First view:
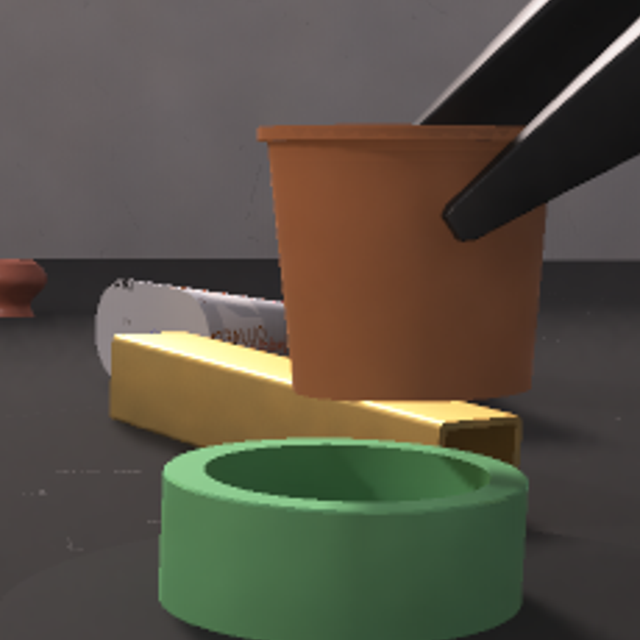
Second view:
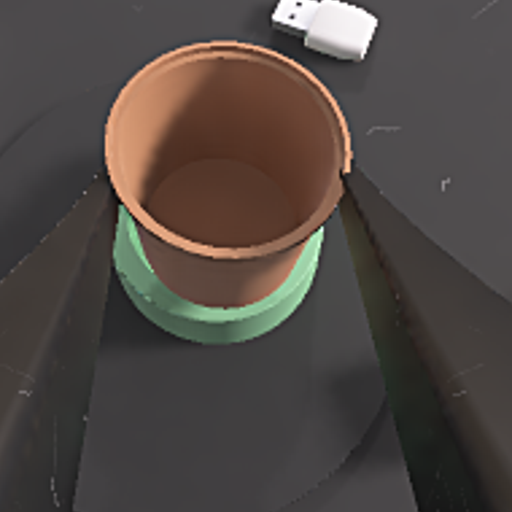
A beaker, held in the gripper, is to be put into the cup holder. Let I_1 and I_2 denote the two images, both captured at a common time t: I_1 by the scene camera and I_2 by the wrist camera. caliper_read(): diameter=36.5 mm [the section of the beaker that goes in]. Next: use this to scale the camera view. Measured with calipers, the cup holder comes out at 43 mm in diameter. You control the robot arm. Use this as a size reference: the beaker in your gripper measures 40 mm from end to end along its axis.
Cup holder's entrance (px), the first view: [349, 471]
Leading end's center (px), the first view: [413, 388]
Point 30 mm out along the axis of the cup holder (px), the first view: [359, 275]
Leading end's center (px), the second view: [219, 228]
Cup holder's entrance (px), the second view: [211, 207]
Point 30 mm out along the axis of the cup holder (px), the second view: [206, 152]
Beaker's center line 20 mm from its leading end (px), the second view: [222, 187]
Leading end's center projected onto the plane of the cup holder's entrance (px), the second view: [221, 247]
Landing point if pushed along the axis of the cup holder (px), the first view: [409, 466]
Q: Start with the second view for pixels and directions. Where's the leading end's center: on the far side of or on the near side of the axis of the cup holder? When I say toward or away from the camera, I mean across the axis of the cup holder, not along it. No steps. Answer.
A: Near side
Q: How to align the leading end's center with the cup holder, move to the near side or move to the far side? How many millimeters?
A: Far side, 10 mm
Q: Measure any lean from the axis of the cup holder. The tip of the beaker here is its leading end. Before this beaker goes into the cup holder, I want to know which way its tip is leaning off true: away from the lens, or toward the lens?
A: Toward the lens
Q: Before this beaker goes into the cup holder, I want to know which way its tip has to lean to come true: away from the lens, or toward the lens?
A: Away from the lens
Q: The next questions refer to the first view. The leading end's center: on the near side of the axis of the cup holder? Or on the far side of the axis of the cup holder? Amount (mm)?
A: Far side, 5 mm
